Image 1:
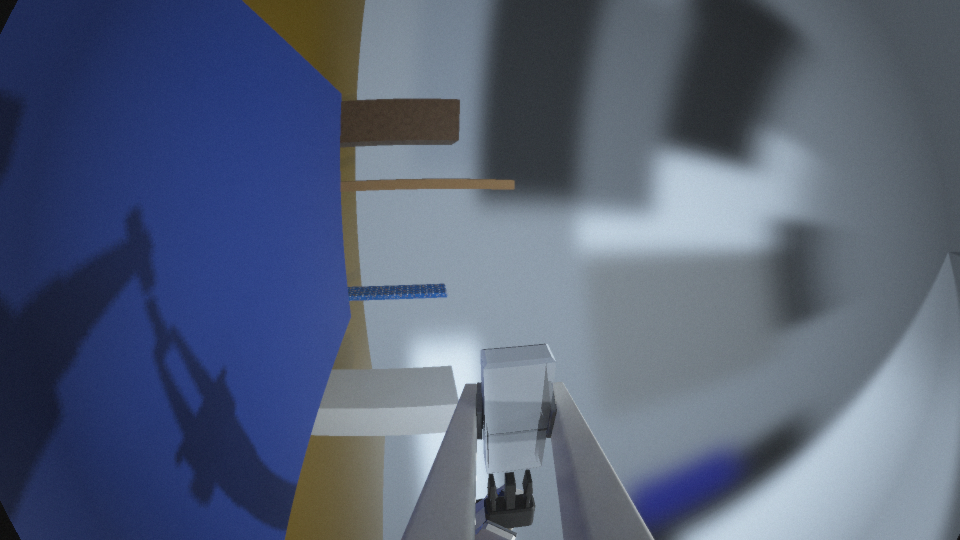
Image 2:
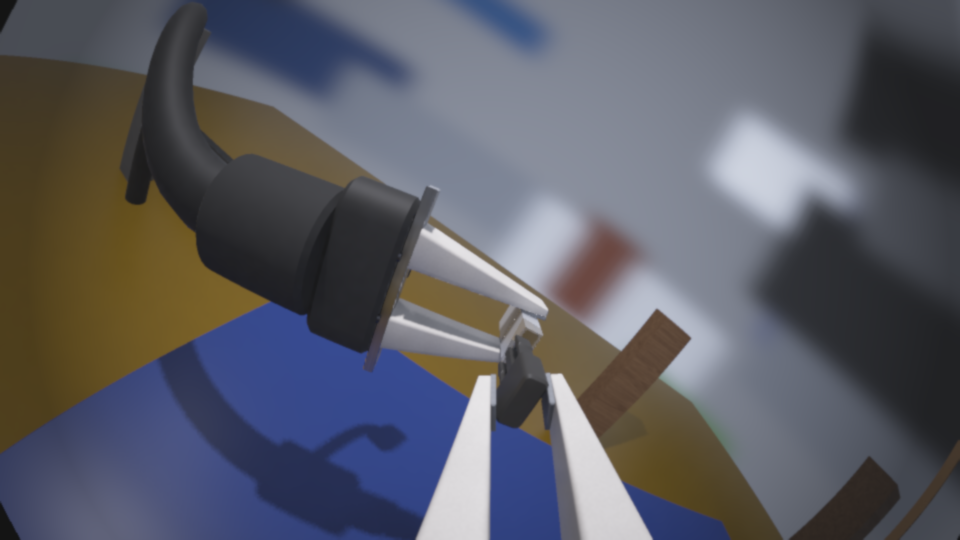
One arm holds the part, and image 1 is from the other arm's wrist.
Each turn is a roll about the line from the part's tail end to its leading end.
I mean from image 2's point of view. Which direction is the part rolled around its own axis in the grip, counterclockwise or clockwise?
Clockwise
